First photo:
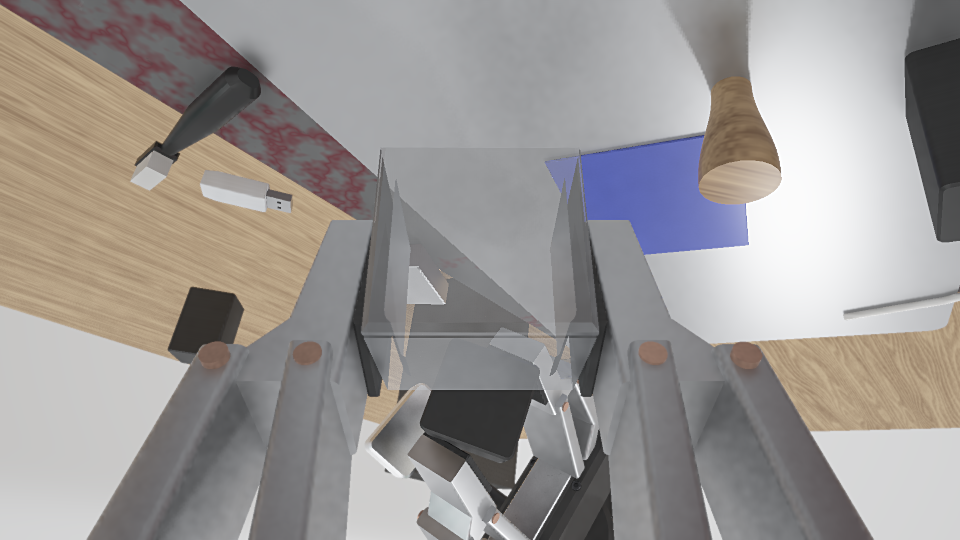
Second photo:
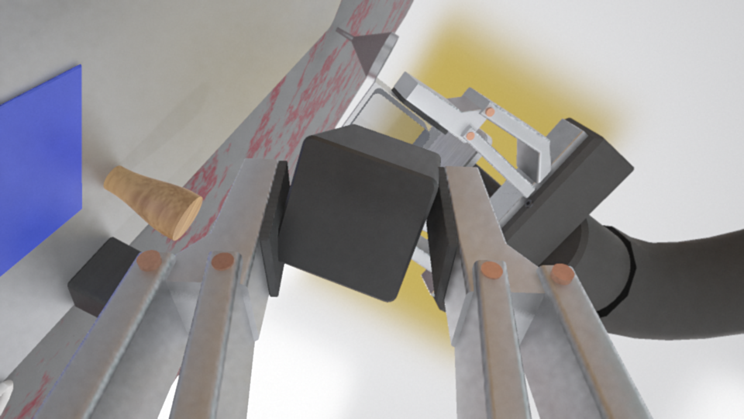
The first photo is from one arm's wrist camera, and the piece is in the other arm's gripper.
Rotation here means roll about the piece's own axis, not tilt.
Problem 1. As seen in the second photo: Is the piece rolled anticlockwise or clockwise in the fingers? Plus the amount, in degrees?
Clockwise, 16 degrees
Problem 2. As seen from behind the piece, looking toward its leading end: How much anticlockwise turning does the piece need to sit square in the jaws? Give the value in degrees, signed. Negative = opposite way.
+16
